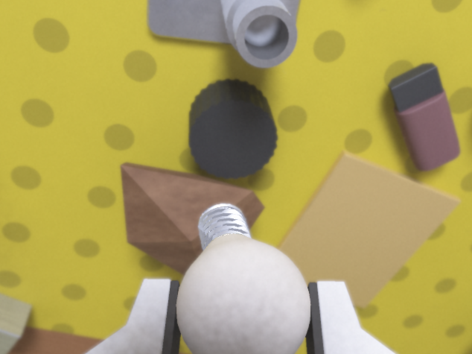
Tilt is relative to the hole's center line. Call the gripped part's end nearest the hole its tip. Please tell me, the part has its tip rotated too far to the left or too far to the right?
Too far to the left.
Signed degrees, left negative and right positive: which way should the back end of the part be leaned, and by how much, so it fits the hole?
-6°
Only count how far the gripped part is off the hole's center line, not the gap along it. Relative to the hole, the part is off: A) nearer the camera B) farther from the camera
B
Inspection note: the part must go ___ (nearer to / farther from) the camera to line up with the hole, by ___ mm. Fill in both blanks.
Nearer to, 27 mm
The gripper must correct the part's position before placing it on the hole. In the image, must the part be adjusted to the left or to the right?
To the right
